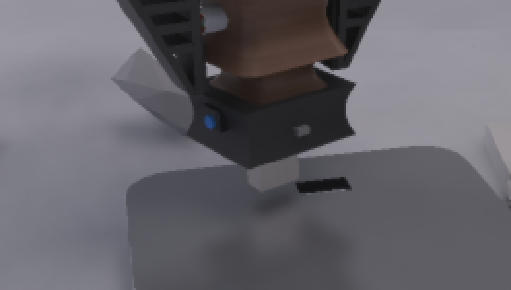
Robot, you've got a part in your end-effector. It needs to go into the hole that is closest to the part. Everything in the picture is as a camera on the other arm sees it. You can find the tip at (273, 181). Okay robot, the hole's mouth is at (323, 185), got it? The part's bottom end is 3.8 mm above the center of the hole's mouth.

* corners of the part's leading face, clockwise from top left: (249, 184), (284, 172), (298, 179), (262, 191)
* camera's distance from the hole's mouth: 26.9 cm
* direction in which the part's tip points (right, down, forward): [-0.02, 0.83, 0.55]
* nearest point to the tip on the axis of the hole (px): (323, 174)
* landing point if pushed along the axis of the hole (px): (274, 193)
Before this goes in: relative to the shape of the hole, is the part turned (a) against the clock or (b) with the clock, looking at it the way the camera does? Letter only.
a
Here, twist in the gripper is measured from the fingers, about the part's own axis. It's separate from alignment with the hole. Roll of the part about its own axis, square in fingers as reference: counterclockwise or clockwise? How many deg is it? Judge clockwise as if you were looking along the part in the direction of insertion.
10° counterclockwise
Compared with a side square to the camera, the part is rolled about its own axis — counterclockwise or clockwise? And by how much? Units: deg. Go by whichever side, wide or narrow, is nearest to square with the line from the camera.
36° counterclockwise
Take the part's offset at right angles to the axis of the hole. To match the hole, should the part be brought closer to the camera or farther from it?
Farther
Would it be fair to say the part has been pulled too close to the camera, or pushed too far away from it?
pulled
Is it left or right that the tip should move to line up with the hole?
right
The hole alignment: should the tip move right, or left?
right
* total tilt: 1°
